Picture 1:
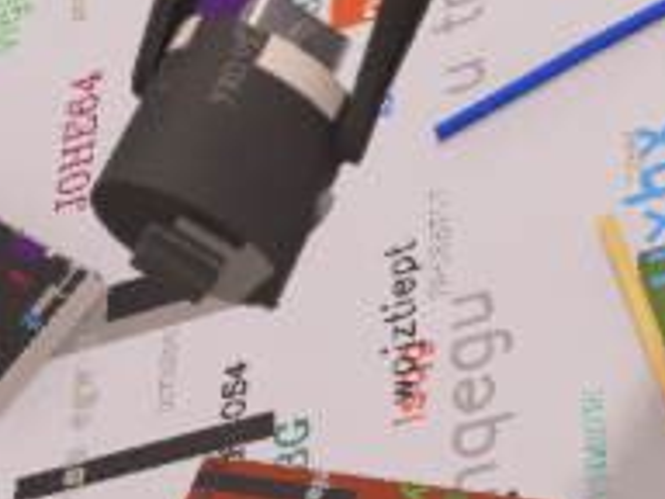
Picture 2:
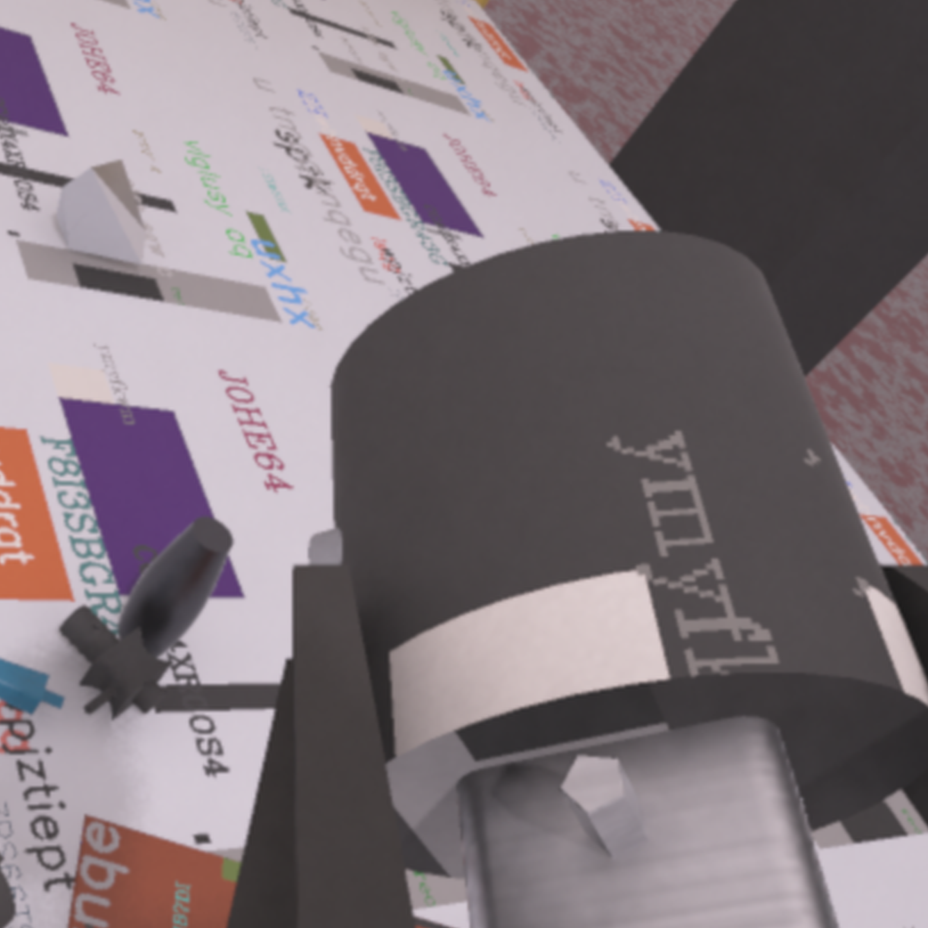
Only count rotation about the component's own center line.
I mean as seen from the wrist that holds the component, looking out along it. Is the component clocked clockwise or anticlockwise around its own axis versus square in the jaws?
anticlockwise
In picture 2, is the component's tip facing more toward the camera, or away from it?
away
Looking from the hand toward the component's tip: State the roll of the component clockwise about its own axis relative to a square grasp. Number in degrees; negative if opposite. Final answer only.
-25
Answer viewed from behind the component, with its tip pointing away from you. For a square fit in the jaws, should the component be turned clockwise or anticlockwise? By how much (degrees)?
clockwise, 25°
